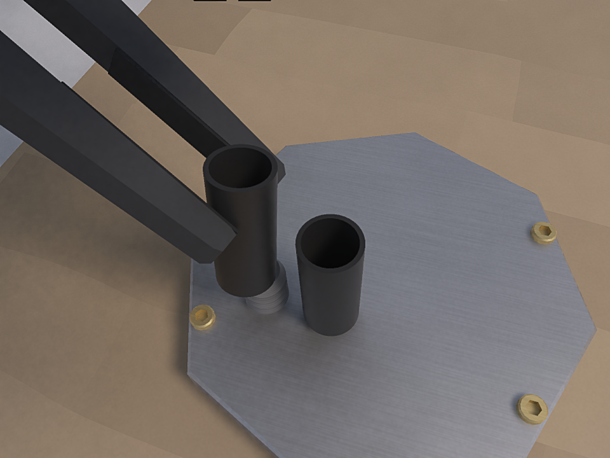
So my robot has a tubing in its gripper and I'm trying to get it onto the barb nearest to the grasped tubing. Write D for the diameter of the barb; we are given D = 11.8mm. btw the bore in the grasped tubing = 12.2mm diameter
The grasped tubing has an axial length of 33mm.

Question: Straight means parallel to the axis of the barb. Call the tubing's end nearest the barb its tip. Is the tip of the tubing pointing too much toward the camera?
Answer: Yes
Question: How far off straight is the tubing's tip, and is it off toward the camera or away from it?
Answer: 8.0°, toward the camera
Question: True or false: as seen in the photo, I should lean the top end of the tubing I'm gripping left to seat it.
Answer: True
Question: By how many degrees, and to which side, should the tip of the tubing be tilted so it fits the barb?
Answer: 7.9° to the right
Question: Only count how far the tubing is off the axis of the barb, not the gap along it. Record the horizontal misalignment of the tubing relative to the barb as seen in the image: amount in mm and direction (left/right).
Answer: 4 mm left
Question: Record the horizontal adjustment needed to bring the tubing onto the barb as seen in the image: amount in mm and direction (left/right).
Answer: 4 mm right
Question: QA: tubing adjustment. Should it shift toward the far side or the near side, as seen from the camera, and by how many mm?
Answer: Far side, 1 mm
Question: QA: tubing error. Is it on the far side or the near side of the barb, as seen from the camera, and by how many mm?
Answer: Near side, 1 mm
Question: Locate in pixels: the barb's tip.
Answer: (261, 270)
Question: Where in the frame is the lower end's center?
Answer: (246, 273)
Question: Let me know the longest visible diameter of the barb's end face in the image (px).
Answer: 38 px
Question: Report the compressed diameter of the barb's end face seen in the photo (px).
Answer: 32 px
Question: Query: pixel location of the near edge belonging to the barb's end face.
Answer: (265, 286)
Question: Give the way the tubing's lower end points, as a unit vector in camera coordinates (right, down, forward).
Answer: [-0.04, 0.69, 0.72]
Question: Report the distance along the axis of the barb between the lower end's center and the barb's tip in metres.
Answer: 0.002 m
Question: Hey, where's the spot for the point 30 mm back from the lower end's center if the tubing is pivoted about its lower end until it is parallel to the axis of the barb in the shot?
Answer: (224, 198)
